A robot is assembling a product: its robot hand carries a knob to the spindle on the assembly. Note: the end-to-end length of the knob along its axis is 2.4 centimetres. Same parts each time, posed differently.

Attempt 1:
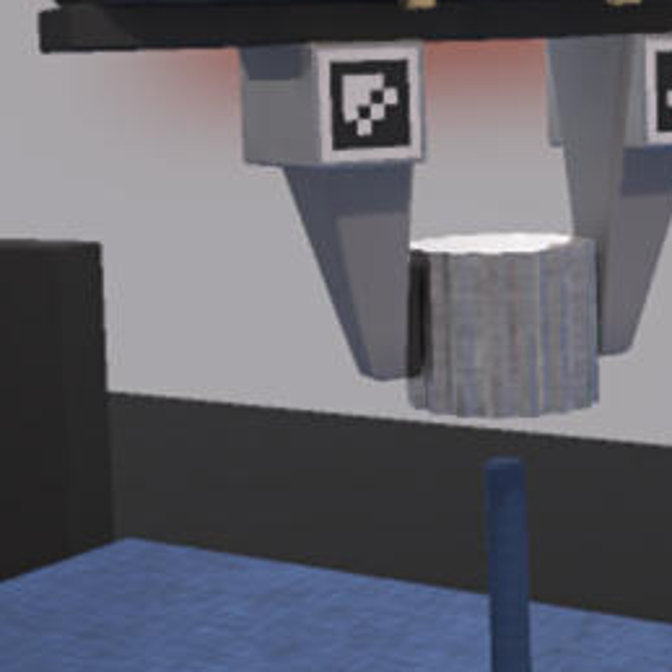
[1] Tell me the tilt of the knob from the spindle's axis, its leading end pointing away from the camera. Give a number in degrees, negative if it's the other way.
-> 0
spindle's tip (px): (504, 460)
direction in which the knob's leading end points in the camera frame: [0.04, 1.00, 0.05]

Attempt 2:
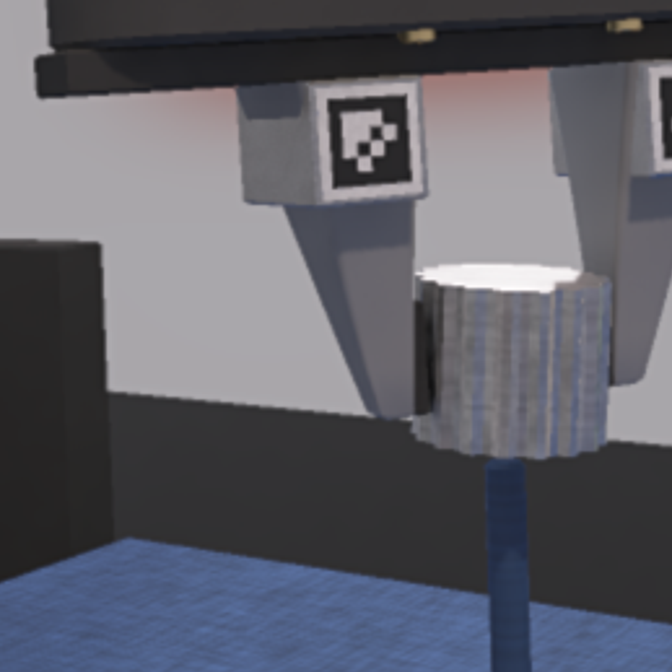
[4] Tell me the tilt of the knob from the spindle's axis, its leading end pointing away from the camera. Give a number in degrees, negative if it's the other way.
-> 1
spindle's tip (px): (504, 460)
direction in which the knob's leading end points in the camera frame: [-0.02, 1.00, 0.07]
